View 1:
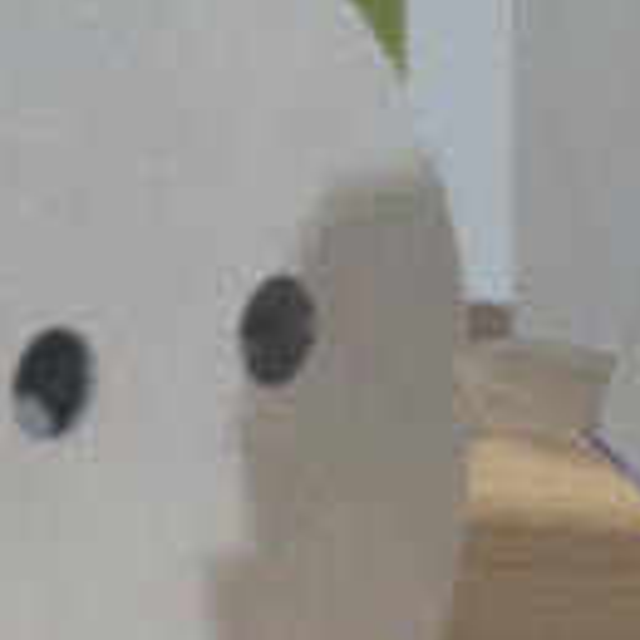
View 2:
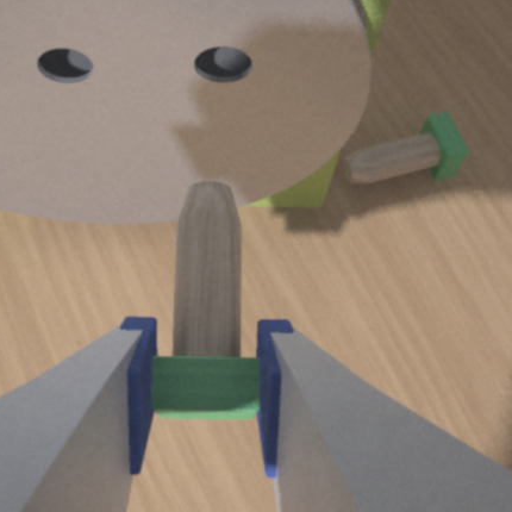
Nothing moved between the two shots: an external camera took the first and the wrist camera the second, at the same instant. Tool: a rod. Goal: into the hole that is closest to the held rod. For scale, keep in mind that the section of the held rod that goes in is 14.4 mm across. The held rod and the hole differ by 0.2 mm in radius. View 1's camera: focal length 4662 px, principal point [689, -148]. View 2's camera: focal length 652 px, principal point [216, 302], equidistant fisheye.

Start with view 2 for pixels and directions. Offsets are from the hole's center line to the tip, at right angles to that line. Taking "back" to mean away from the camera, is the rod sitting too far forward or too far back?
too far back
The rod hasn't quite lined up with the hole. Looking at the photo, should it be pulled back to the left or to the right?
It should be pulled back to the right.
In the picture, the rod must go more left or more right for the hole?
More right
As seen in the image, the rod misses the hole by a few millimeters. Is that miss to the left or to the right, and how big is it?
To the left, 2.6 mm
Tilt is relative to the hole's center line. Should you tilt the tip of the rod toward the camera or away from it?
away
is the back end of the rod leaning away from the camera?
yes
